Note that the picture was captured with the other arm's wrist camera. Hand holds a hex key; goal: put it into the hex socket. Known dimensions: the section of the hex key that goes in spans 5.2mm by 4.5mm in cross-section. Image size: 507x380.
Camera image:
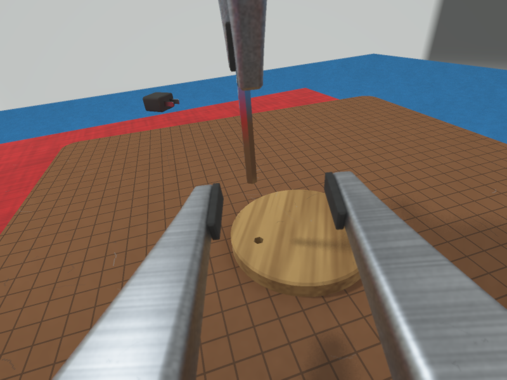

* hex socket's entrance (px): (258, 240)
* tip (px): (251, 181)
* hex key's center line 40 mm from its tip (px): (244, 93)
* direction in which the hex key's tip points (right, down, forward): [0.07, 0.83, 0.56]
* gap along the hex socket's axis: 36.2 mm
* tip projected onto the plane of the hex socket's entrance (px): (256, 239)
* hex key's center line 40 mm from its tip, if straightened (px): (244, 93)

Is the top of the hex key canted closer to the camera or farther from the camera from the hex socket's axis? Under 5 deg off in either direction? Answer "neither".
neither

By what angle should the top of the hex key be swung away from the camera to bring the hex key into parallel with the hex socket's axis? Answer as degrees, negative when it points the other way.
1

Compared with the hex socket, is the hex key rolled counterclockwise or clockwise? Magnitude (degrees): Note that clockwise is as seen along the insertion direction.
Can't tell exactly from this view: somewhere between 12 deg counterclockwise and 46 deg counterclockwise. I'd look again from closer, or from another side.

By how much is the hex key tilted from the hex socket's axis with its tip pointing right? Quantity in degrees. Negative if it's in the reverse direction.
0

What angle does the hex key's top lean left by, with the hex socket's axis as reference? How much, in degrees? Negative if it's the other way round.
0
